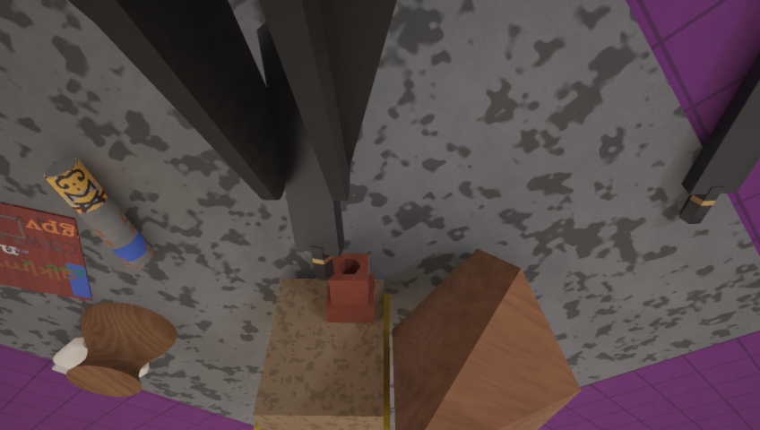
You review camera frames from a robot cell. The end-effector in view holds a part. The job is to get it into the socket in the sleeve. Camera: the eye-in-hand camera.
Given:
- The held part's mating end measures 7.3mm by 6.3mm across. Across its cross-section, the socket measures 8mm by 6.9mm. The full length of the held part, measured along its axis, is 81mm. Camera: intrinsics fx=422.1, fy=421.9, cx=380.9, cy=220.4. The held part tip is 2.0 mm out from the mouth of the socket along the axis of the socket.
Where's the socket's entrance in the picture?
(349, 266)
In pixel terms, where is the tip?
(324, 272)
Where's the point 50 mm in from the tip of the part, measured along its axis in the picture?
(307, 151)
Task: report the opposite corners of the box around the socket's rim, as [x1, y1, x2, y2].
[338, 258, 359, 274]
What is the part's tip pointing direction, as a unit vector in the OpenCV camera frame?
[-0.01, 0.71, 0.70]
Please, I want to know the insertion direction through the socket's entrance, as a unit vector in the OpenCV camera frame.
[-0.01, 0.71, 0.70]
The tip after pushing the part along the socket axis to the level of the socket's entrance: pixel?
(324, 276)
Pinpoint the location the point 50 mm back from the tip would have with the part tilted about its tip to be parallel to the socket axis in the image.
(306, 151)
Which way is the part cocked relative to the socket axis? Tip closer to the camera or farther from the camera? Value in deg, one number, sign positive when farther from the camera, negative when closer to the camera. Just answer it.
0
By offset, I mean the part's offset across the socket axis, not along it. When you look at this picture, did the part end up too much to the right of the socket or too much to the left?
left
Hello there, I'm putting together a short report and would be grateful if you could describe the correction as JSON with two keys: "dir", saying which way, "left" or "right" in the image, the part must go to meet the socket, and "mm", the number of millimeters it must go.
{"dir": "right", "mm": 8.8}
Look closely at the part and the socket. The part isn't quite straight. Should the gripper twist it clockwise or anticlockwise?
anticlockwise
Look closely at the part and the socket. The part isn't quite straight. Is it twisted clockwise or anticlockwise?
clockwise
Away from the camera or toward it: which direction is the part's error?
Toward the camera.
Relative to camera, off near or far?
Near
